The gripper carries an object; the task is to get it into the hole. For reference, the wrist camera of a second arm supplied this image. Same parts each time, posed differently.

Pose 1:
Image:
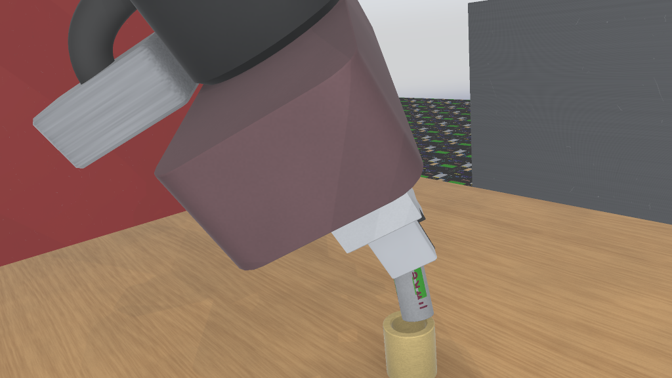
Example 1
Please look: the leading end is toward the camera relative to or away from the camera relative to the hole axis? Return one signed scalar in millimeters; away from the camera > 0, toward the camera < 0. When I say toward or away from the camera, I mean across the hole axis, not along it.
0.5
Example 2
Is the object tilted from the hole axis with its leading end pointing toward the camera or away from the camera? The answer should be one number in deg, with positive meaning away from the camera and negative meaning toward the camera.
-13
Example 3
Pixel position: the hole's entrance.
[408, 322]
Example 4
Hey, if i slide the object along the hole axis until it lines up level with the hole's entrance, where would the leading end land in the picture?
[418, 321]
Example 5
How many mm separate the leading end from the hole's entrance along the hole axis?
2.7 mm

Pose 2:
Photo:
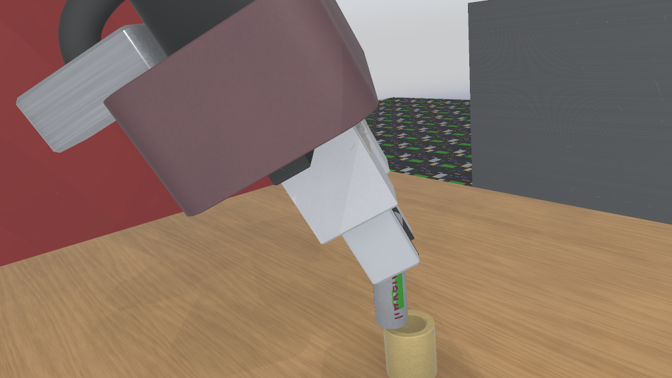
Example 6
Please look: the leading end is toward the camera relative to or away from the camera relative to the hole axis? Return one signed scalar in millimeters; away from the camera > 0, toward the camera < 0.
-1.7
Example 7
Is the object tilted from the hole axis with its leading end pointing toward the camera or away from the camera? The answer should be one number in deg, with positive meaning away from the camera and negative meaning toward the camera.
3
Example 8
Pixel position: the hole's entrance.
[408, 322]
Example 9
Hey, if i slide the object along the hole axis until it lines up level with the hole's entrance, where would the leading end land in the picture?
[392, 325]
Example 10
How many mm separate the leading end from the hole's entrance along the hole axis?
2.7 mm

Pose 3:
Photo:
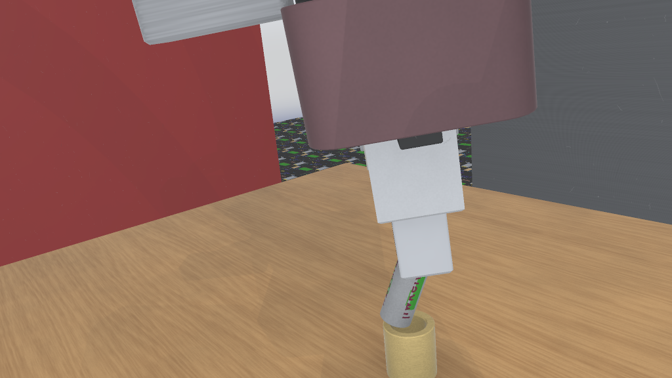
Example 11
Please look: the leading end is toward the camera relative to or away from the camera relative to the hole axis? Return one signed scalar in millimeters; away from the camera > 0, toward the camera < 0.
0.1
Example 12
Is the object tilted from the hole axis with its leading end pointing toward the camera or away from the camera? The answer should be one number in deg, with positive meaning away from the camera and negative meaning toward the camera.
1
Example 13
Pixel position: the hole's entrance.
[408, 322]
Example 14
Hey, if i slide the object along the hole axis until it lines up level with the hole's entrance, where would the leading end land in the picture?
[395, 323]
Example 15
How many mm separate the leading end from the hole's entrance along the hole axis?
2.4 mm

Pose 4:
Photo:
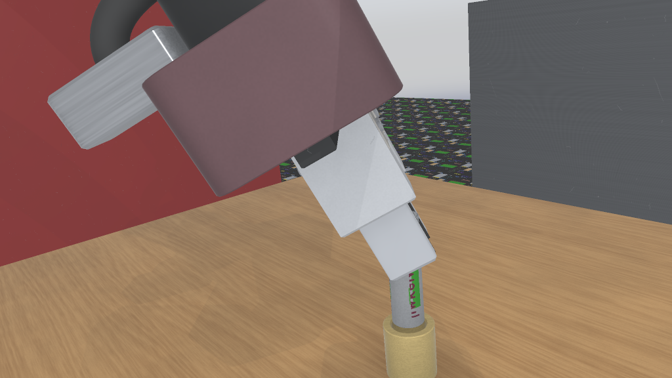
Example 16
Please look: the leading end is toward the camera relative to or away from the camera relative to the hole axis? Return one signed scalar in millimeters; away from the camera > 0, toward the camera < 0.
0.0
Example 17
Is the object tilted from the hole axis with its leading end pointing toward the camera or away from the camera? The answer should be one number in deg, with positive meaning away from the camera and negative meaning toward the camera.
0
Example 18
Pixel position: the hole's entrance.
[408, 322]
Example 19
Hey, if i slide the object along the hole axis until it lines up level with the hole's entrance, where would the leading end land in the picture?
[408, 322]
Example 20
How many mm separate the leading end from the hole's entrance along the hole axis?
1.4 mm

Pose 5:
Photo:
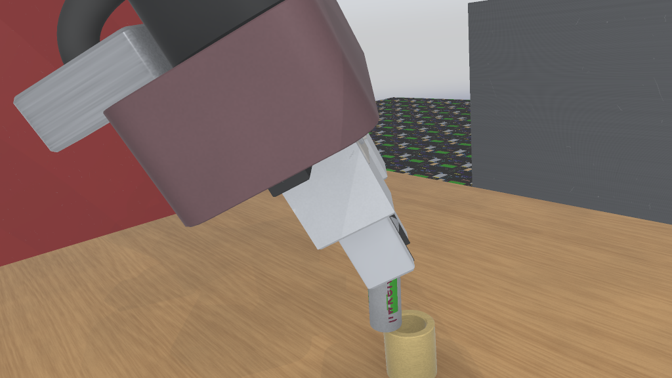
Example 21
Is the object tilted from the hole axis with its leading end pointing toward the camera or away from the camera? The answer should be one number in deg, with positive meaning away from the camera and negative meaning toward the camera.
4
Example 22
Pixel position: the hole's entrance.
[408, 322]
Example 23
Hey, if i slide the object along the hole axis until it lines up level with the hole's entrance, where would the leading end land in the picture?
[385, 324]
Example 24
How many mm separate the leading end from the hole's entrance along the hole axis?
0.7 mm

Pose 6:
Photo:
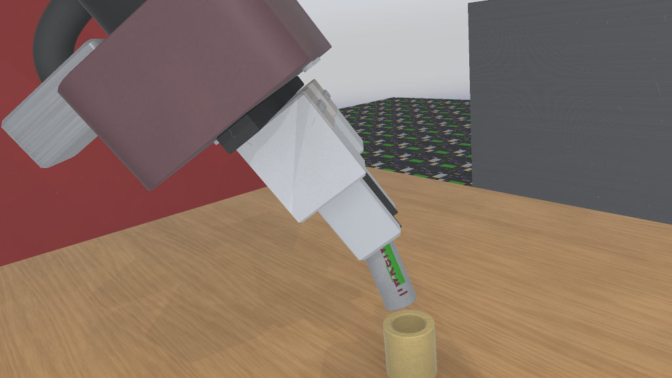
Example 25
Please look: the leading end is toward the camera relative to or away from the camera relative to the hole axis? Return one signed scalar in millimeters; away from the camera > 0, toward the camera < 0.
-5.5
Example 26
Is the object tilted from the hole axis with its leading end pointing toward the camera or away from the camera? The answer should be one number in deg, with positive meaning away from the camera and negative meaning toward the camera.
-11
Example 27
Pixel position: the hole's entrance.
[408, 322]
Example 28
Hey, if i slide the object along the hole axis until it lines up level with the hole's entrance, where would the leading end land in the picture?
[403, 329]
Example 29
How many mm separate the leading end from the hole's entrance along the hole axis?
13.1 mm

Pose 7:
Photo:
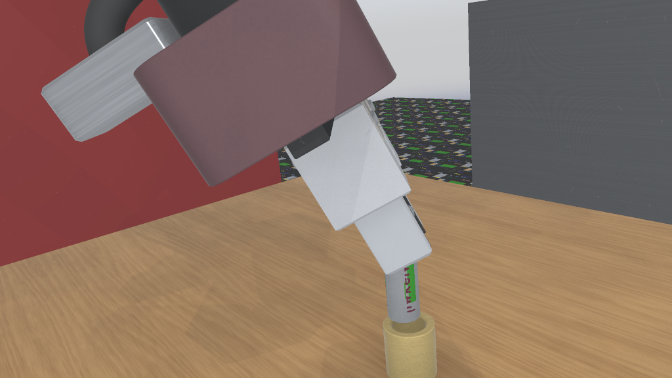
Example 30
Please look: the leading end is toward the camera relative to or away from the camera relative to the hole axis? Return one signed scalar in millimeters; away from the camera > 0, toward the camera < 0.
-0.2
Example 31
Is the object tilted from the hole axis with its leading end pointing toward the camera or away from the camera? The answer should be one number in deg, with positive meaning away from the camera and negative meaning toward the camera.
0
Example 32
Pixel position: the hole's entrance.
[408, 322]
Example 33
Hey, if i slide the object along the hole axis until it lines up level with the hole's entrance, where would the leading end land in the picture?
[404, 323]
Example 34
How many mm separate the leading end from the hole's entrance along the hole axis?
4.2 mm

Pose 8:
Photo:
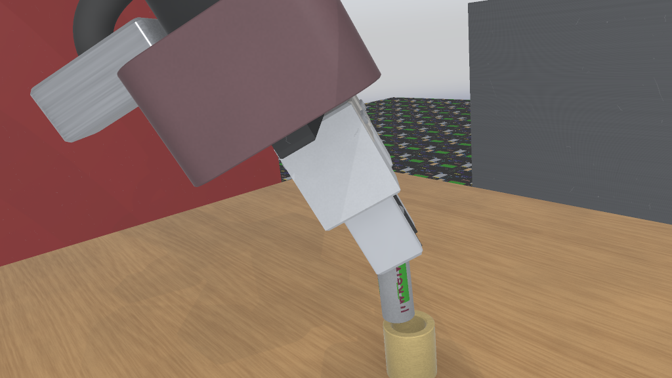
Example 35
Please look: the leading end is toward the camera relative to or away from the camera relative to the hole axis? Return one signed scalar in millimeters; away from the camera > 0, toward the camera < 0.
-0.9
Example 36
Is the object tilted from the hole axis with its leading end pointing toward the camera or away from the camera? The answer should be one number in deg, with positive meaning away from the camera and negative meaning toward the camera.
0
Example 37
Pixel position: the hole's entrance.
[408, 322]
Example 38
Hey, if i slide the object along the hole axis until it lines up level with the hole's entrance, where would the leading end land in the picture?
[399, 324]
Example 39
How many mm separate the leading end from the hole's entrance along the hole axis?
4.6 mm
